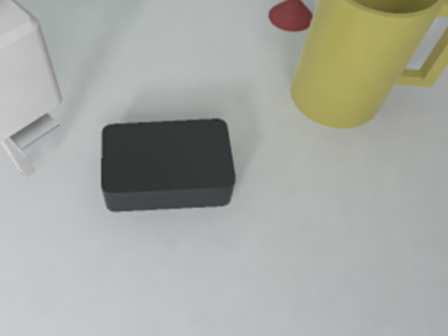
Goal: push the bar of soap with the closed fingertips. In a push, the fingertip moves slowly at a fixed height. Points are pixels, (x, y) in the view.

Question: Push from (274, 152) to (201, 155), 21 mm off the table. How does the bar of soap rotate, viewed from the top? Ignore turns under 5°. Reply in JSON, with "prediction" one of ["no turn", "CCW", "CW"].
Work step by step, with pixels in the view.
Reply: In the view, it goes mostly left.
The center of mass is at (166, 164). Projected to the push's height, it's at (166, 158).
The push's line passes through the center of mass.
Pushing left, through the center of mass, slides it with almost no turn.
Answer: {"prediction": "no turn"}
